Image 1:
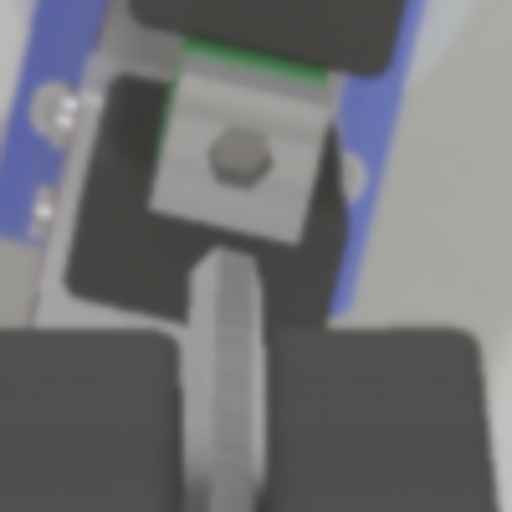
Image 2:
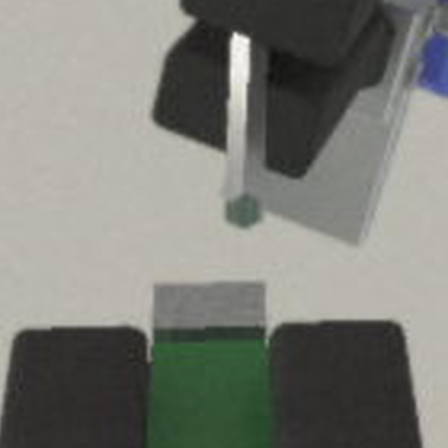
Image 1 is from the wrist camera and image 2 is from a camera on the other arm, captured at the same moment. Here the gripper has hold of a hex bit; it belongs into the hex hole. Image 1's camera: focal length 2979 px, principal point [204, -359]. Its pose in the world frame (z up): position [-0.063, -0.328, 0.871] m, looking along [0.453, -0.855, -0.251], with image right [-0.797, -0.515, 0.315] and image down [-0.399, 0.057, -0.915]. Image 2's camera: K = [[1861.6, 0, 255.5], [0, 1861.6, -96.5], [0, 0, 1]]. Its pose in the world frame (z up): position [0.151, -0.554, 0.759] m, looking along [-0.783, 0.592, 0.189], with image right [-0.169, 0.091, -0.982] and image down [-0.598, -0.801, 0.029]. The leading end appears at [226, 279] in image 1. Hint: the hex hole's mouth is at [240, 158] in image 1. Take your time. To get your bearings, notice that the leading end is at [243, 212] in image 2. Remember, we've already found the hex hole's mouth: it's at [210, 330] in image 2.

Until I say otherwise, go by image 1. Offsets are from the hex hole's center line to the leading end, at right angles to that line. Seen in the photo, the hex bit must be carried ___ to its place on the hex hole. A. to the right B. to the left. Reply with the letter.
A
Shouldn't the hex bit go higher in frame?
Yes
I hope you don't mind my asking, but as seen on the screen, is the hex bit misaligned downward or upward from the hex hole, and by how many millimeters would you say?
Downward, 3 mm
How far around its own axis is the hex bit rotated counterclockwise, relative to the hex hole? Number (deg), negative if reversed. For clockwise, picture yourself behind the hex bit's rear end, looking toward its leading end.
-1.4
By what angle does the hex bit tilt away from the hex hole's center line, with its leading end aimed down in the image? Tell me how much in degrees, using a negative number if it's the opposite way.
-2.3
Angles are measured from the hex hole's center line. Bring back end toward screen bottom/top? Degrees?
Toward screen top, 2.3°
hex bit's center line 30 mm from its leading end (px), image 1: [223, 476]
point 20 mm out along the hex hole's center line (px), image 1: [239, 241]
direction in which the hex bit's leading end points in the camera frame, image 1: [0.01, -0.11, 0.99]
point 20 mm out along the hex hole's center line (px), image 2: [209, 198]
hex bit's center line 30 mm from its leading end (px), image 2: [249, 58]
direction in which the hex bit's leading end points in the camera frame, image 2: [-0.01, 0.40, -0.92]
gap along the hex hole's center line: 17 mm
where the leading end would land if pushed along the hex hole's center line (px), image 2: [247, 329]
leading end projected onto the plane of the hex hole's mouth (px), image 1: [228, 204]
